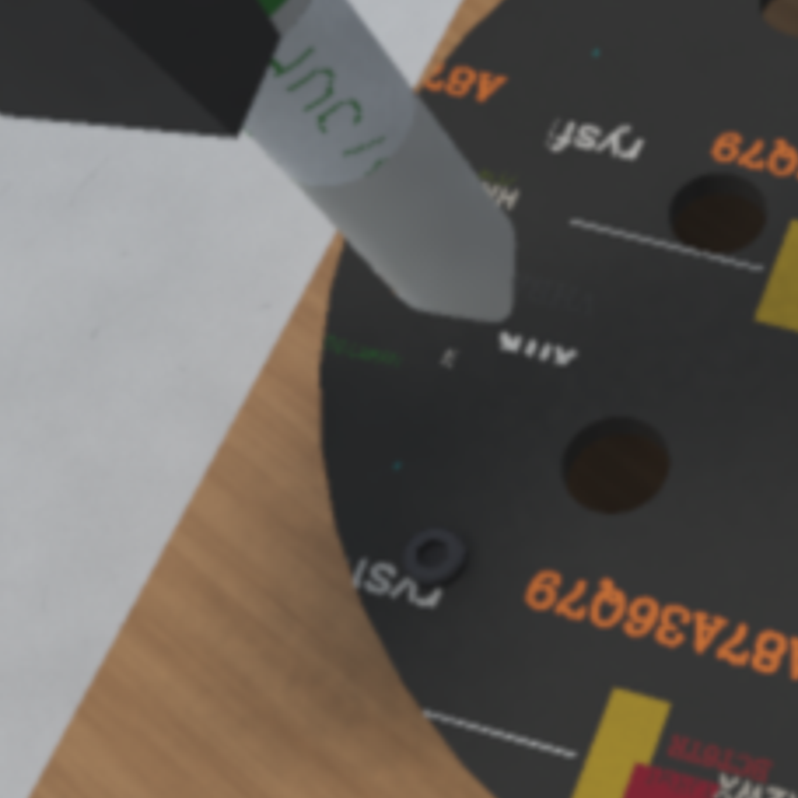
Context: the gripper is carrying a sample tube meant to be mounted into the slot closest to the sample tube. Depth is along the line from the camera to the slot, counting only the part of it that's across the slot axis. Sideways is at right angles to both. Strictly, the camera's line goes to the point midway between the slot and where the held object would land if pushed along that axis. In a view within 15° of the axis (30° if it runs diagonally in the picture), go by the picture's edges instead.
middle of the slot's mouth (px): [615, 464]
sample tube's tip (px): [496, 308]
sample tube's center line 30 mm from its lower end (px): [298, 69]
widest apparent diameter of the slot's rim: 110 px
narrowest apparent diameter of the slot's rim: 96 px
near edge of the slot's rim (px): [631, 510]
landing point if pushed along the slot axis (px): [587, 545]
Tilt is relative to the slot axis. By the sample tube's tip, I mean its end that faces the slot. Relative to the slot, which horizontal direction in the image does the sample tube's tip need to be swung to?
Left
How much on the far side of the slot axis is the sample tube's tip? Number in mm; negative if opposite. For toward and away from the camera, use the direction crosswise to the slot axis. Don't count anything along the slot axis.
-7.2
